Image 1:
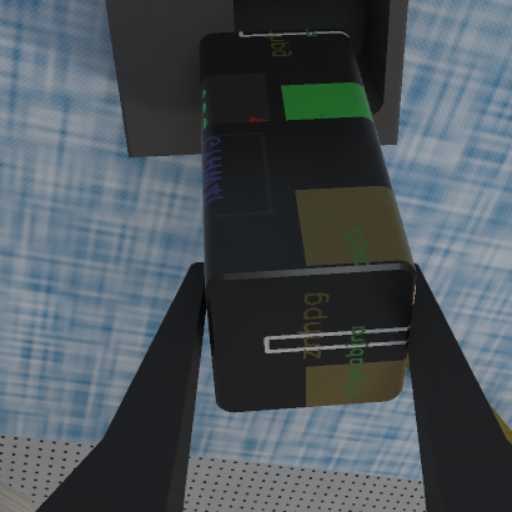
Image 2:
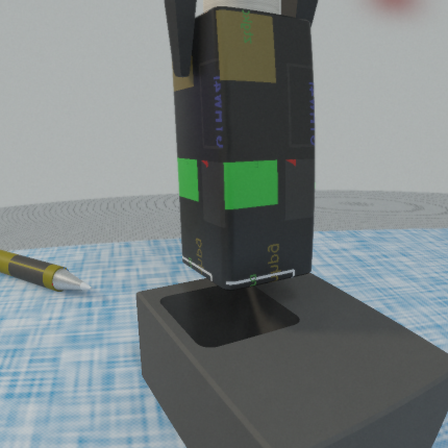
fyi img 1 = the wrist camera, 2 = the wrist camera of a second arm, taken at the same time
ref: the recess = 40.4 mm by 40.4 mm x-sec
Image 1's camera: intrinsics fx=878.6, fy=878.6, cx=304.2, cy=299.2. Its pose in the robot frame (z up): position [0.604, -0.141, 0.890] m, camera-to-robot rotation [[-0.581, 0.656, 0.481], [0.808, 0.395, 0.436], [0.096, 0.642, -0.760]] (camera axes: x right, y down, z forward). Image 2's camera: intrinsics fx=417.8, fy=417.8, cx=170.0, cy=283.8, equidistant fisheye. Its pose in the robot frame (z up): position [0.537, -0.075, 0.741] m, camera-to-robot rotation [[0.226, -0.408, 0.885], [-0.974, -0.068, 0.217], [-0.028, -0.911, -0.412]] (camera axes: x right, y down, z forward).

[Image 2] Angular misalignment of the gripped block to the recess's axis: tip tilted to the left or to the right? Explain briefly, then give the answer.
Tip at (245, 267)
50 mm back along its center line: (243, 131)
If it were straight, that would be at (248, 131)
The difference has a component of 5.2 px to the left
At about 2.9 px/mm, that's 5.2 / 2.9 = 1.8 mm
Its back end leans asin(1.8 / 50) = 2° that way, so its tip points to the right
Final answer: Right
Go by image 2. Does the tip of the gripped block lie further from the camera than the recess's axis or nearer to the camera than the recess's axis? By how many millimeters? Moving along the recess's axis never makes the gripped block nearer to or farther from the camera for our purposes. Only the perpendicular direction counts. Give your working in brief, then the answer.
Image 2: tip at (245, 267), recess at (227, 309)
Image 1: tip at (275, 96), recess at (312, 51)
Let g be the gap along the axis, d the offset away from image 2's camera, and s the offset to the right in image 2
s ≈ 5.8 mm
In image 2 it looks 16.1 mm out along the axis: 0.88 g + 0.47 d - 0.01 s = 16.1
In image 1 it looks -11.7 mm across the axis (right is positive): -0.71 d - 0.71 s = -11.7
Solving: g = 12.7 mm, d = 10.7 mm
Final answer: Further, 10.7 mm
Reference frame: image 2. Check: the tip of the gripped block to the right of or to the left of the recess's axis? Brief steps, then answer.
Tip at (245, 267), recess at (227, 309)
Gap along the axis ≈ 12.5 mm
Pushed straight in, it lands at (243, 297)
Its miss has a component of 15.4 px to the right
Scale that way ≈ 2.66 px/mm
Offset = 15.4 / 2.66 = 5.8 mm
Final answer: Right
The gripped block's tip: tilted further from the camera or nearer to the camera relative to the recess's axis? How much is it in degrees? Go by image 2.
Nearer, 3°
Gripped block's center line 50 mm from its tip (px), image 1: (293, 216)
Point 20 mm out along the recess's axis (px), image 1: (320, 86)
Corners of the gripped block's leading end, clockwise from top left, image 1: (201, 35), (347, 29), (342, 151), (211, 157)
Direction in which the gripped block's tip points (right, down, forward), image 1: [-0.10, -0.69, 0.72]
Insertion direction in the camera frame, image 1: [-0.10, -0.64, 0.76]
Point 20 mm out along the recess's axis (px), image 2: (229, 258)
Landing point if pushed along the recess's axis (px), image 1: (272, 74)
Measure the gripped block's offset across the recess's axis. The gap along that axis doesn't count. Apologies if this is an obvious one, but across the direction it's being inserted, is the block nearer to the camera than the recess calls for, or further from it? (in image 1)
further
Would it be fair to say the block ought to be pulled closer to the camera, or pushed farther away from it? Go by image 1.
pulled
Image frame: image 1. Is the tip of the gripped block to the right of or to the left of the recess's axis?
Left
